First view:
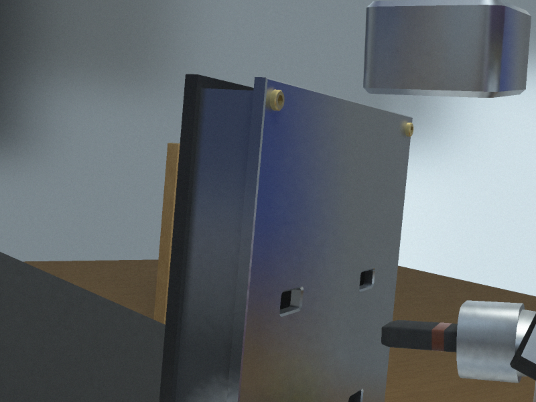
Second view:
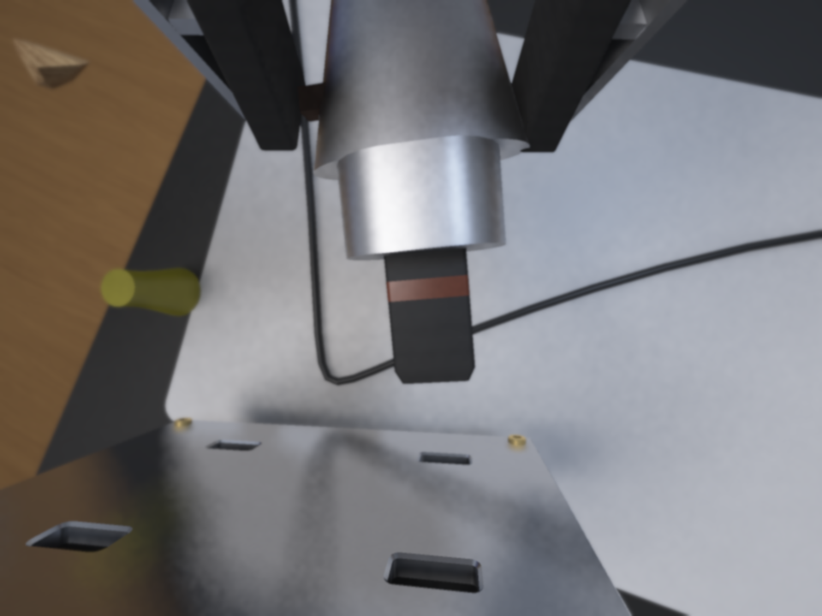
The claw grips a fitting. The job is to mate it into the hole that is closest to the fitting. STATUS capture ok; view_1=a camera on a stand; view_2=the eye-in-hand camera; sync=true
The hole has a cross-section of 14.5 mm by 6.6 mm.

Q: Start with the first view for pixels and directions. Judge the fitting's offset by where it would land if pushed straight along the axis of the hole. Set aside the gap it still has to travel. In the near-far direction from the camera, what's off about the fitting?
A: It's too far from the camera.
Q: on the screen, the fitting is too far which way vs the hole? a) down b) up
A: a
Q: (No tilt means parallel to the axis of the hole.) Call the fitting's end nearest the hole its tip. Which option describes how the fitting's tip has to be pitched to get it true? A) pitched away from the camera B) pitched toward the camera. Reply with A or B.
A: A
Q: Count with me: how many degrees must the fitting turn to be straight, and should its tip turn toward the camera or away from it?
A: 4 degrees, away from the camera.
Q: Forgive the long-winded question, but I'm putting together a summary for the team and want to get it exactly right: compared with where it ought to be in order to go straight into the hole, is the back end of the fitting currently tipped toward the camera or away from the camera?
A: Away
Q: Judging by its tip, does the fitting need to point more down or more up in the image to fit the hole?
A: up
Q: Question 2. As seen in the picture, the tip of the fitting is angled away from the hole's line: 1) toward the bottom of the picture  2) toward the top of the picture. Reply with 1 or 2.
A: 1
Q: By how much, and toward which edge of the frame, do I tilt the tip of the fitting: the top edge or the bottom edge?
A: 7° toward the top edge
